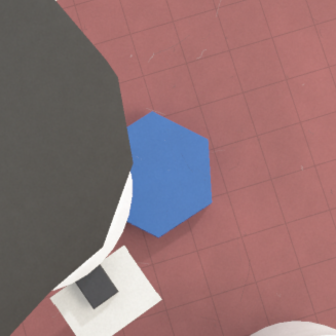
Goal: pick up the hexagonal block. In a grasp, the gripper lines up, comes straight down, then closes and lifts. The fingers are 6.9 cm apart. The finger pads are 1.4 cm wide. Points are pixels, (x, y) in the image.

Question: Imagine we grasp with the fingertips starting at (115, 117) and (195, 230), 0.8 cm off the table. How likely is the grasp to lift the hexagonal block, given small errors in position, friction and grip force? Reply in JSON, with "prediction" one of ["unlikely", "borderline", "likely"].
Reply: {"prediction": "likely"}
